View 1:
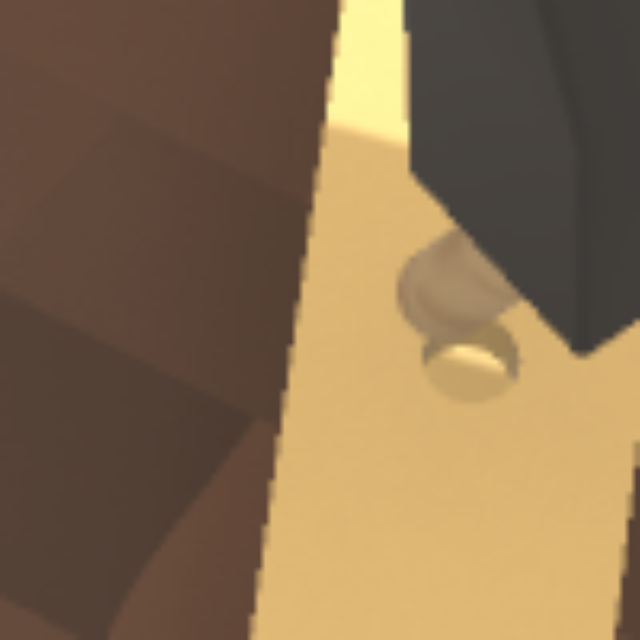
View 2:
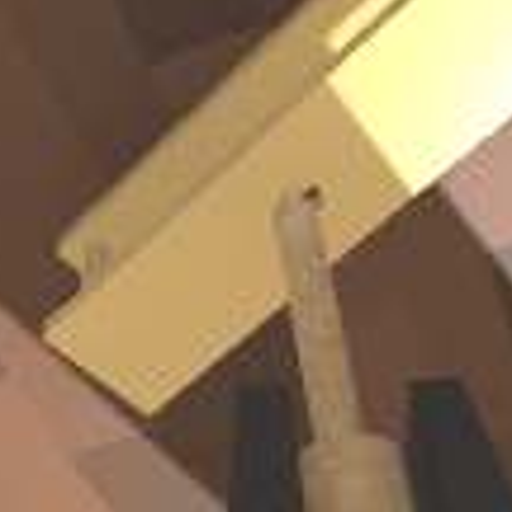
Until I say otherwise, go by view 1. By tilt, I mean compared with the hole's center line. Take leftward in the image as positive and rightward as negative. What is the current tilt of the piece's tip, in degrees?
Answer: 17°
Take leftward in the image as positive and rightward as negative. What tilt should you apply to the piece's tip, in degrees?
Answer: -17°
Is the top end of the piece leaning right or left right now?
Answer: Right
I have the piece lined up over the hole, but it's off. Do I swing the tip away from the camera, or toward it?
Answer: Toward the camera.
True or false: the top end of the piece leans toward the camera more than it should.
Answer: True
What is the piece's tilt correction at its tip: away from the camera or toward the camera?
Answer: The tip needs 9° toward the camera.
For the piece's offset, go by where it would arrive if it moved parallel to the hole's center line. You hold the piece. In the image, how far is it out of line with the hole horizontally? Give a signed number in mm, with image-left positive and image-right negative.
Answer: +3 mm
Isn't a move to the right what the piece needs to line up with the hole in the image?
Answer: Yes
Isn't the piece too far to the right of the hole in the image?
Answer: No
